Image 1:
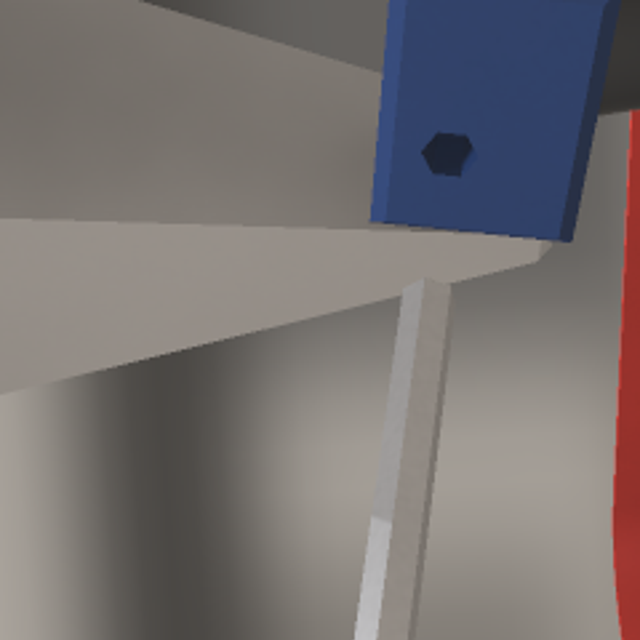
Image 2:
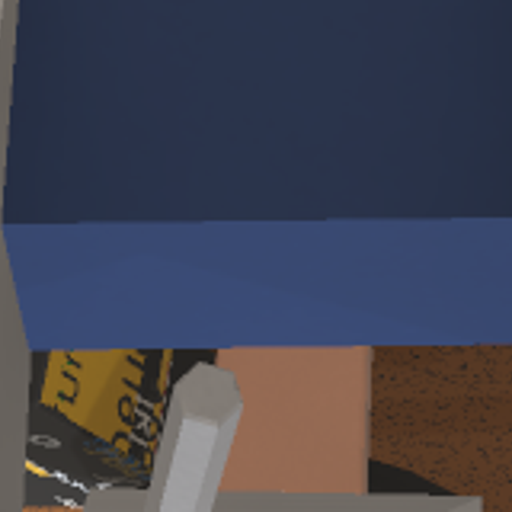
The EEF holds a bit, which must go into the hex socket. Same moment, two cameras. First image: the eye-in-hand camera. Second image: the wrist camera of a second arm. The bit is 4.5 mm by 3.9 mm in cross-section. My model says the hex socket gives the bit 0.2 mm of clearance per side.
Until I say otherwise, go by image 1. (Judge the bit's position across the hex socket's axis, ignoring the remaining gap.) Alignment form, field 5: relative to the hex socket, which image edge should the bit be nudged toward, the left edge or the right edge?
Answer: Right edge
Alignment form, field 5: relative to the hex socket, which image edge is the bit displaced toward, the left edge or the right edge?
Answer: Left edge
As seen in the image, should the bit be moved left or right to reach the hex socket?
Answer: Right
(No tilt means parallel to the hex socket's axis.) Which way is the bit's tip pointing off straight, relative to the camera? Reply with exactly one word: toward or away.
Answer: toward
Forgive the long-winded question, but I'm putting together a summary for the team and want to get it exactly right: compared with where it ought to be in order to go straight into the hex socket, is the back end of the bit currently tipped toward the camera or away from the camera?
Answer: Away
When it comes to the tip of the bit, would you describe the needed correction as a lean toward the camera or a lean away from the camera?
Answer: Away
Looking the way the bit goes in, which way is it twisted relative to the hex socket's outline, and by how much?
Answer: Clockwise, 15°
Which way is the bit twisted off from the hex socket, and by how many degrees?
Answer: Clockwise, 15°
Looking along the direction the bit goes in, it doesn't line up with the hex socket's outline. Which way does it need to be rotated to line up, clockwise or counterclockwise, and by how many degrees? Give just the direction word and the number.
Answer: counterclockwise 15
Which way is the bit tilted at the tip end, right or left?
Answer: Right
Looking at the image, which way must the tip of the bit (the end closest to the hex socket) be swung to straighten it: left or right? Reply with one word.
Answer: left
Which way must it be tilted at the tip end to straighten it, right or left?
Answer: left
